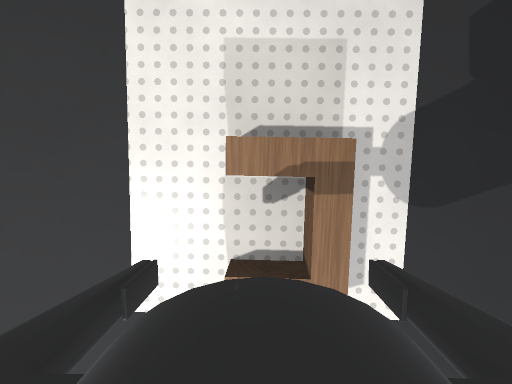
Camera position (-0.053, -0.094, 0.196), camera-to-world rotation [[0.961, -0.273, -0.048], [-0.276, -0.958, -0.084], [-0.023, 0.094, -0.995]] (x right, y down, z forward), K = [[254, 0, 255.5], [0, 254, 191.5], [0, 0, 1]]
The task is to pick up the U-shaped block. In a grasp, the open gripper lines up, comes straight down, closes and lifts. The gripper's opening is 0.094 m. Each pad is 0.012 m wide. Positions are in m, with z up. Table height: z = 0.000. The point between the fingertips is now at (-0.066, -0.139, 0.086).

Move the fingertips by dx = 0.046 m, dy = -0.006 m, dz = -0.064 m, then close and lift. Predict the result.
It's held firmly, and lifts cleanly.
